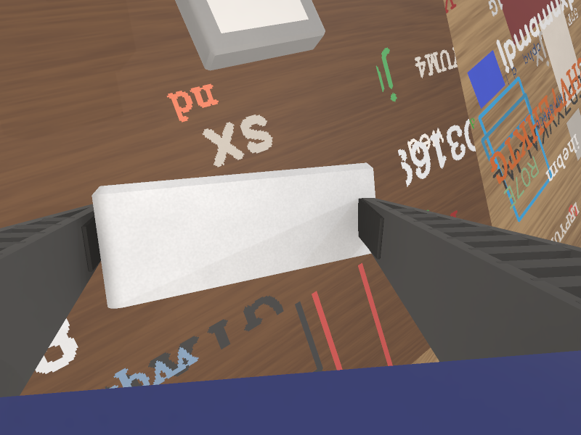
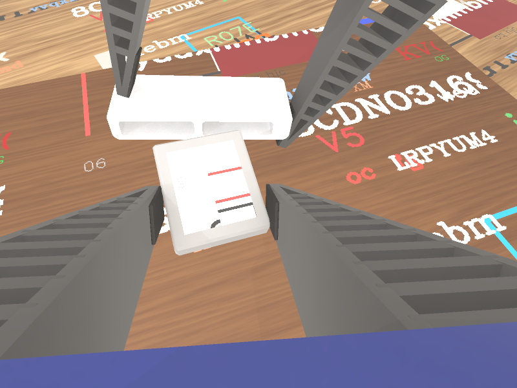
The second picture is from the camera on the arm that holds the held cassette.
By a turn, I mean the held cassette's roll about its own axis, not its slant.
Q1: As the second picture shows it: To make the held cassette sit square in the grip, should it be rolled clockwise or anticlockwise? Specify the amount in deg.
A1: anticlockwise, 1.6°
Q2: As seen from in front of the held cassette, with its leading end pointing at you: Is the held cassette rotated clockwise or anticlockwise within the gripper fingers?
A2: anticlockwise
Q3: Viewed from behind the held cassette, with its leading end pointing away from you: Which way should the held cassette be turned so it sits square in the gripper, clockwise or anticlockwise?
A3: anticlockwise
